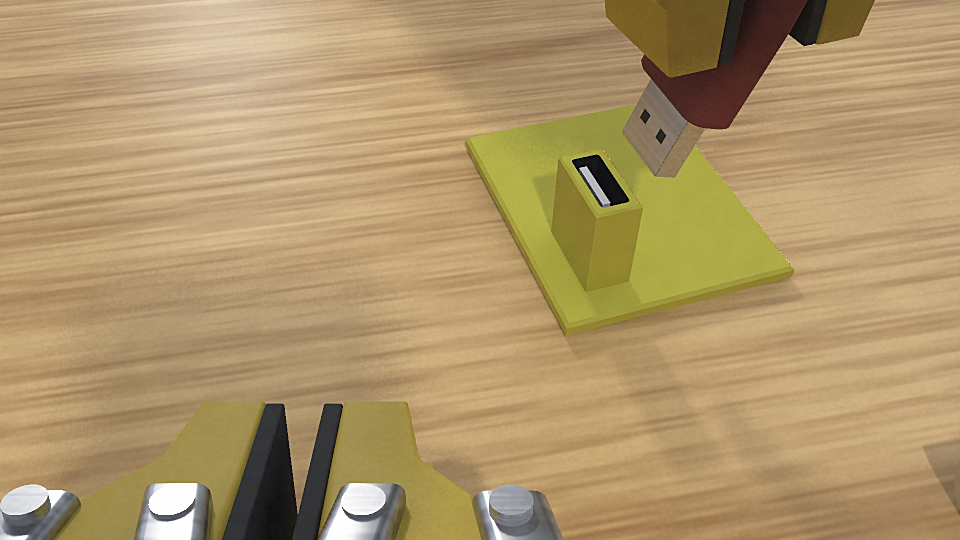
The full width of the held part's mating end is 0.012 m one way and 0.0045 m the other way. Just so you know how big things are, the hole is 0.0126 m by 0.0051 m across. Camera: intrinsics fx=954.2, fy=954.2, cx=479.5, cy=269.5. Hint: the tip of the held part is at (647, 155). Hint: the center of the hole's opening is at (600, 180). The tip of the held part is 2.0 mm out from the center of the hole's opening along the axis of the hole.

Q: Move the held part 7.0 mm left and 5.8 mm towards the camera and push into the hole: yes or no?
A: No. Tilt the held part's upper end 18° left and 10° towards the camera, pivoting on its leading end. Roll it 3° clockwise, as seen from its upper end. Then make that move, and guide it straight in.
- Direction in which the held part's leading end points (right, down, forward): [-0.36, 0.71, 0.60]
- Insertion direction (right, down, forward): [-0.02, 0.69, 0.72]
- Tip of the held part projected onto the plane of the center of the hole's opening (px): (645, 164)
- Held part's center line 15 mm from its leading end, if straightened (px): (661, 79)
